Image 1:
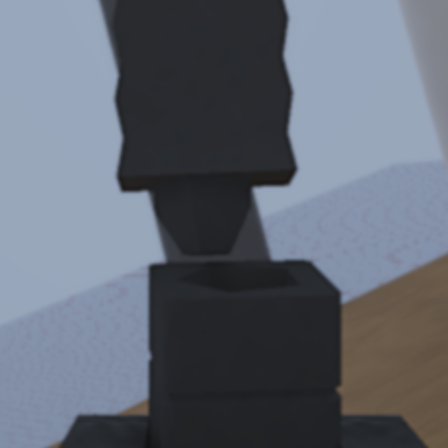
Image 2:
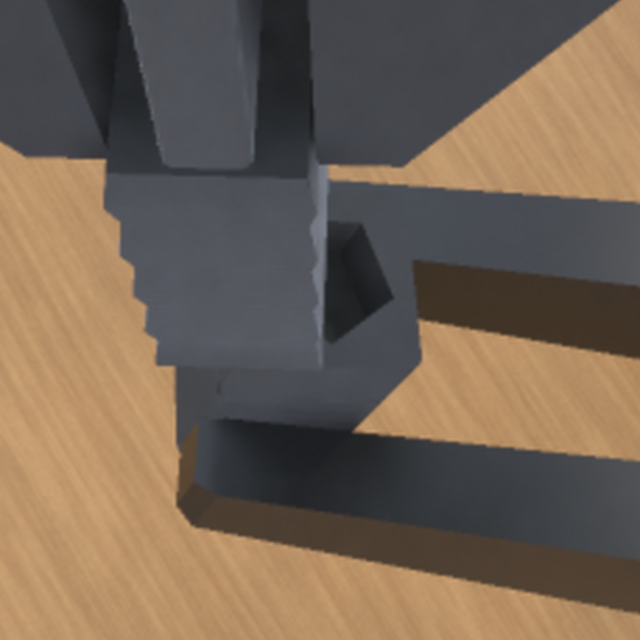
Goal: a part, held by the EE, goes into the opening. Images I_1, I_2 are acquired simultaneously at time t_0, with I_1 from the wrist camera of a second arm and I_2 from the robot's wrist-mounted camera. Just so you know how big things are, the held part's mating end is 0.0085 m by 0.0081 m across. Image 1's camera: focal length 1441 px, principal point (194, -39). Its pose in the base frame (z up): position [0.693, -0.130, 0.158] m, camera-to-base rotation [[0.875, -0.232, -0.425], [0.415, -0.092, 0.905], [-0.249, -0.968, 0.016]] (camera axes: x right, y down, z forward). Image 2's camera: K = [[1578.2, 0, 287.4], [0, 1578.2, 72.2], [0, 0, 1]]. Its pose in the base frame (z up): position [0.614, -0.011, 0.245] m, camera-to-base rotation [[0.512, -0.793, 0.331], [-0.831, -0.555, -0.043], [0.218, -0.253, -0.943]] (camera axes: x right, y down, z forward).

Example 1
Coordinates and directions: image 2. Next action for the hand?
Tilt the part's tail end 16.2 degrees right, pivoting on its tip. Twist it 6.1 degrees counterclockwise, as seen from its tail end. Shift the part 0.0059 m right and 0.0022 m up in the image. Then slide it straight in.
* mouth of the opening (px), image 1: (240, 278)
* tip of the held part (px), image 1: (209, 254)
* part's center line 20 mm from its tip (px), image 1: (199, 22)
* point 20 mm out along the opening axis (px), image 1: (240, 27)
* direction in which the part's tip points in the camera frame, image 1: [0.04, 0.96, -0.28]
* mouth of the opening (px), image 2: (326, 275)
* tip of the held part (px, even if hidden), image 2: (249, 291)
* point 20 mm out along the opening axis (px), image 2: (414, 154)
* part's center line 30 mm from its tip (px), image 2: (220, 96)
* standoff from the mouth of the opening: 0.0007 m
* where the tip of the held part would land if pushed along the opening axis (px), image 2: (246, 295)
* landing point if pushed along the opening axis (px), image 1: (209, 263)

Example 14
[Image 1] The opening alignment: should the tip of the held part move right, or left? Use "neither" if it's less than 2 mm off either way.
right

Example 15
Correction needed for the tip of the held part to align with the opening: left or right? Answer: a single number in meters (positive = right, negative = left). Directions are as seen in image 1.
0.0026
